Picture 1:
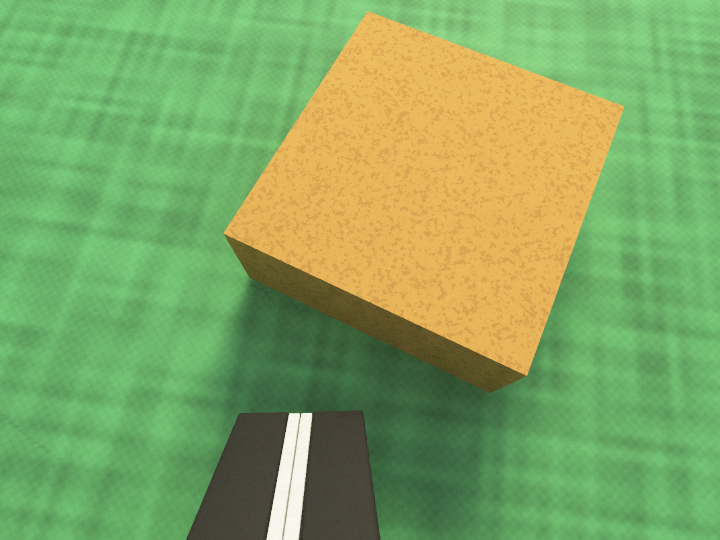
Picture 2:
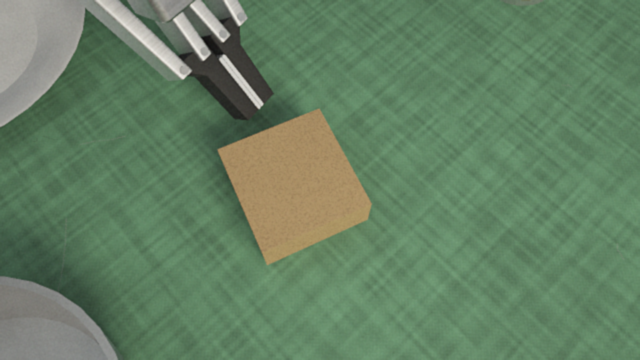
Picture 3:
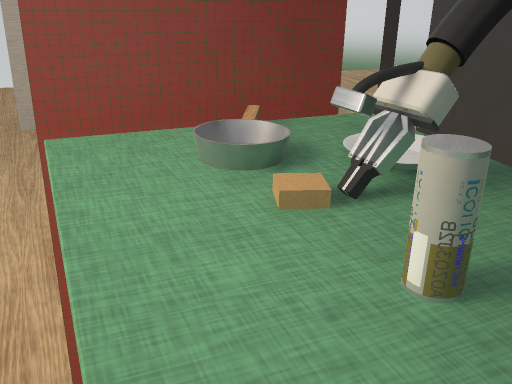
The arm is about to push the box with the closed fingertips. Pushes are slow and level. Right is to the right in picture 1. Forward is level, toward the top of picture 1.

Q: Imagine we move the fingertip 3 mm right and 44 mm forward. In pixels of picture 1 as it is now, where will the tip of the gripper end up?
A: [323, 244]

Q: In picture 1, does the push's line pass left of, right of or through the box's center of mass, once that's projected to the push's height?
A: Left of it

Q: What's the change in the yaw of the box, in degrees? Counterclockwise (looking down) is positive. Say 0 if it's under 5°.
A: -18

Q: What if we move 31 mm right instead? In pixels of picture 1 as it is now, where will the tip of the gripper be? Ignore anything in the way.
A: [465, 451]

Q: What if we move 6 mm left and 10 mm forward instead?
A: [276, 397]

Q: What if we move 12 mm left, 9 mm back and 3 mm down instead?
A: [238, 503]
